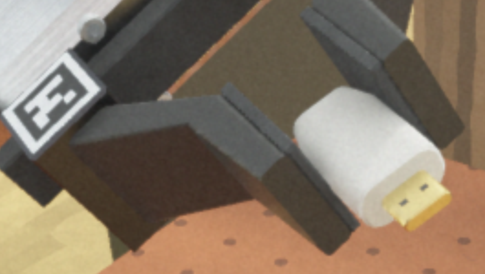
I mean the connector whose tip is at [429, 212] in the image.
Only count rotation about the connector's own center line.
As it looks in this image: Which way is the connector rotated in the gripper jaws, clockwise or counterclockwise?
clockwise
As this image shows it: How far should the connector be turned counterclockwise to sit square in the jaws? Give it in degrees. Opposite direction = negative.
7
